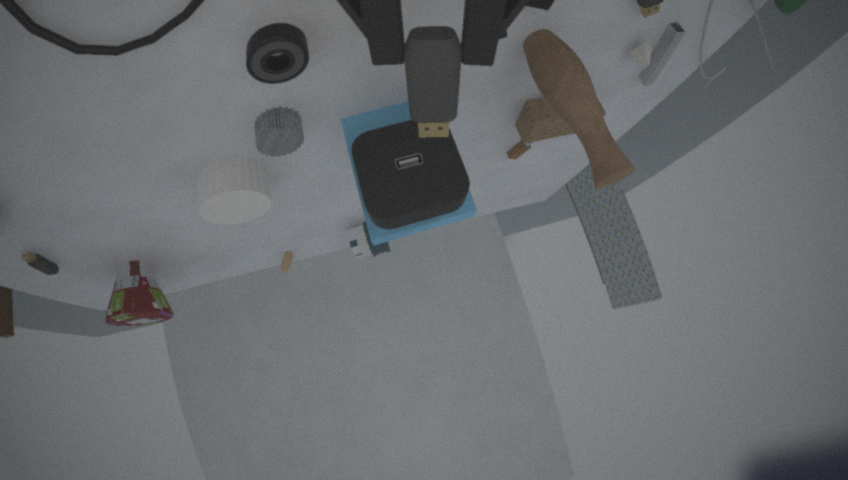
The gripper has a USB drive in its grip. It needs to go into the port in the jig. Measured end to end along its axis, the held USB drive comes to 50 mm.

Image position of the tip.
(433,133)

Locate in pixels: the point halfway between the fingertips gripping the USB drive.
(432,55)

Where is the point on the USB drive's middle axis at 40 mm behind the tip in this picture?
(432,57)

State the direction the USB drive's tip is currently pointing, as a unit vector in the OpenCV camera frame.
[0.03, 0.35, 0.94]

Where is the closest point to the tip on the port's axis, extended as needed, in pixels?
(407,127)

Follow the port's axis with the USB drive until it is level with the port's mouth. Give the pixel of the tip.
(430,165)

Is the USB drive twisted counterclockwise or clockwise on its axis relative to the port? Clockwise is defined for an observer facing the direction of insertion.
Clockwise

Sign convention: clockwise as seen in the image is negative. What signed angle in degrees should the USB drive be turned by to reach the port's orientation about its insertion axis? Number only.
16.1

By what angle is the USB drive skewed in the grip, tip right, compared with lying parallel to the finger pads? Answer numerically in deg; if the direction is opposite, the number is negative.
0.6

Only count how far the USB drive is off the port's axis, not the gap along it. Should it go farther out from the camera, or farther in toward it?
Farther out from the camera, 2.3 mm.

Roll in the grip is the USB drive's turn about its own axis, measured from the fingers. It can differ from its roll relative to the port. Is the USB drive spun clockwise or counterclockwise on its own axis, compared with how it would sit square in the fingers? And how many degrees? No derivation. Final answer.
Counterclockwise, 1.8°

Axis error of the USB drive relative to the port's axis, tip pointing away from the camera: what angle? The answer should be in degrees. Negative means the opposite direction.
-6.0

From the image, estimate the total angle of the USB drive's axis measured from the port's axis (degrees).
6.7°
